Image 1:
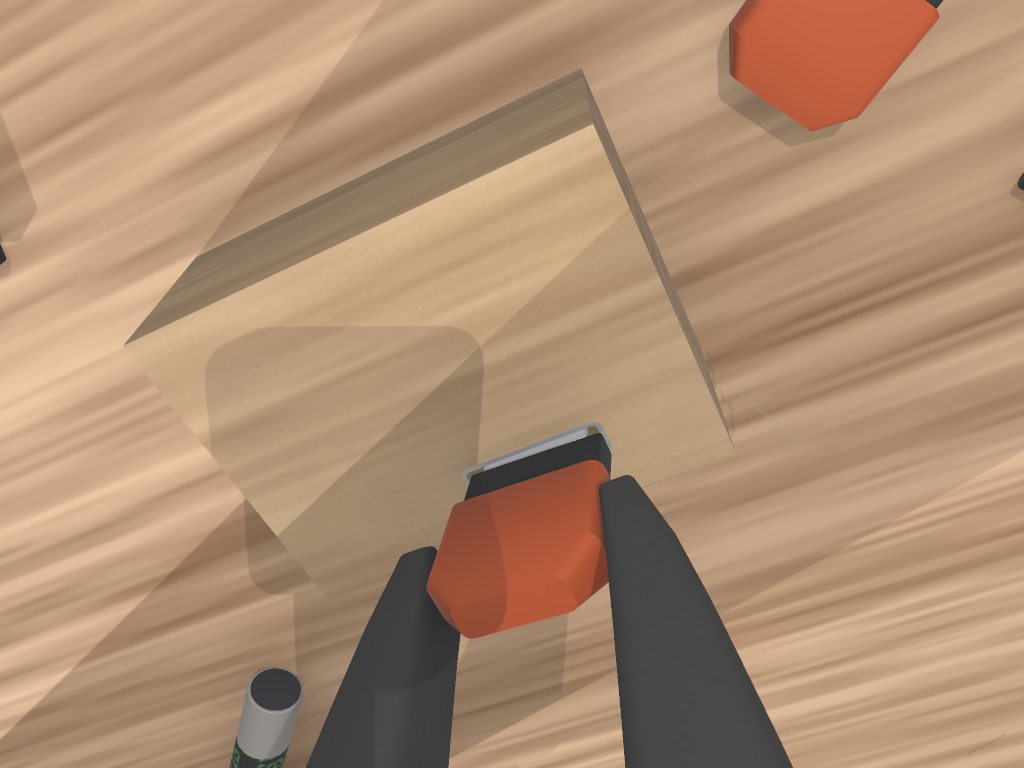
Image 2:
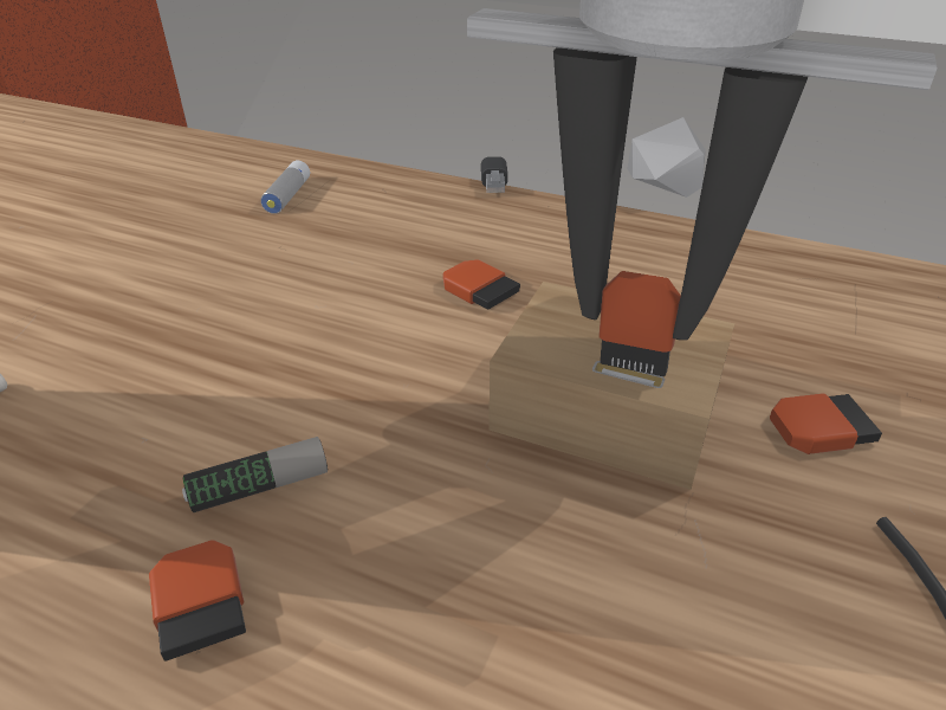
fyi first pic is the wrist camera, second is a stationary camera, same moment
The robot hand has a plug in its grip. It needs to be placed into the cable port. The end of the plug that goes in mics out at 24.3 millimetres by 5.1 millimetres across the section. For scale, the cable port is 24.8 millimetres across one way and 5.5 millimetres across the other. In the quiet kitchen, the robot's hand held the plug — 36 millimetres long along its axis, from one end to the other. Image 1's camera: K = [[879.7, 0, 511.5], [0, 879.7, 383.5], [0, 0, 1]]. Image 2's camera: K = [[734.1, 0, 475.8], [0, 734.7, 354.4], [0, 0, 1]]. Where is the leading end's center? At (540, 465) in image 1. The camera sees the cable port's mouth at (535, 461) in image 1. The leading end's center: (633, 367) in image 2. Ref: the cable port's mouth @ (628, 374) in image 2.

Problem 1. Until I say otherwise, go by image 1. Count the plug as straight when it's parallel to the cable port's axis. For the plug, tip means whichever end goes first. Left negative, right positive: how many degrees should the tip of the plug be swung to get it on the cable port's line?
-6°

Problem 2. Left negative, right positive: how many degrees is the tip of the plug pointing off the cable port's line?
6°

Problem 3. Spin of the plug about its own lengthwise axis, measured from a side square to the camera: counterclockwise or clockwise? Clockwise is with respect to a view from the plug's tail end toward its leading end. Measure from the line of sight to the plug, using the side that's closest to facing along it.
Counterclockwise

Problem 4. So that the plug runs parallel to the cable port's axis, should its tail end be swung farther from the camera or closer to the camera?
Farther

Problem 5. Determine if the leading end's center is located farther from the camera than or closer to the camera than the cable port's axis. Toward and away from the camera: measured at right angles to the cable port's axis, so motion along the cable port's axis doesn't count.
Closer

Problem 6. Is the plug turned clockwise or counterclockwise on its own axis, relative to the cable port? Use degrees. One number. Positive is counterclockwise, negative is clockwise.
0

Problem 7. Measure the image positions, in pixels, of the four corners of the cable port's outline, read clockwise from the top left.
(464, 474), (595, 424), (608, 448), (479, 496)

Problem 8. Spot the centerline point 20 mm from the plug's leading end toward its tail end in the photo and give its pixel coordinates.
(526, 536)

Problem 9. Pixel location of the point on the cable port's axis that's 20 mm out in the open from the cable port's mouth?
(535, 539)

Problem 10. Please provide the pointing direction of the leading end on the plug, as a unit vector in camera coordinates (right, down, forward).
[0.13, -0.45, 0.89]

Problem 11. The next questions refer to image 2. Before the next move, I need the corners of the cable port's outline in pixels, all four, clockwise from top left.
(597, 361), (663, 378), (659, 387), (593, 370)

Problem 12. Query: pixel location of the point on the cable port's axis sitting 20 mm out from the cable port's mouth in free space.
(635, 330)

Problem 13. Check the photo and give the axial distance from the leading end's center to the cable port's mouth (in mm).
3.1

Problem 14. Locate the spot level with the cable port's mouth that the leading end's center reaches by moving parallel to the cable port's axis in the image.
(632, 373)

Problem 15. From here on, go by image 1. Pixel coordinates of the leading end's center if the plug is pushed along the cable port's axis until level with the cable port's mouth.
(540, 454)
